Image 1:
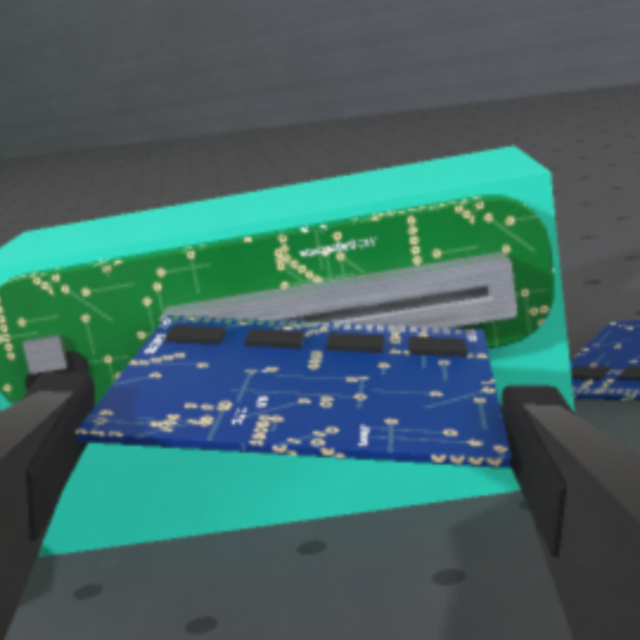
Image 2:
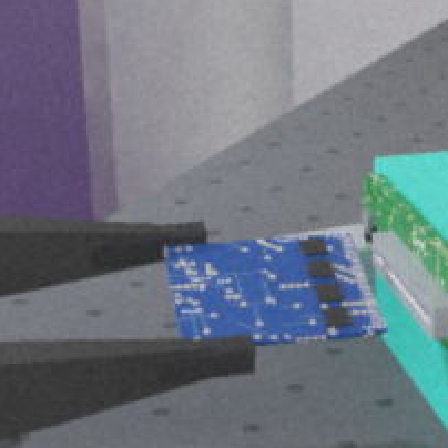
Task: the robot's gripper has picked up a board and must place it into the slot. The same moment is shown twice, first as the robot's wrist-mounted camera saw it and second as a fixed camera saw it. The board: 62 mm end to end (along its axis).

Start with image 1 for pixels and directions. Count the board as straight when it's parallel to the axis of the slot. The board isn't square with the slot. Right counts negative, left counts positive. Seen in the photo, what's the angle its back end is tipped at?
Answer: 3°

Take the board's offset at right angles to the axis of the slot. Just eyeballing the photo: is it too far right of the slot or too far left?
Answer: It's too far left.

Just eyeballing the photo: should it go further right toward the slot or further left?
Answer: It should go further right.

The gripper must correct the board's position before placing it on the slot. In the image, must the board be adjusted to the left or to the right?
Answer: To the right

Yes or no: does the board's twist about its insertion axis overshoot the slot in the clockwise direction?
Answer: Yes
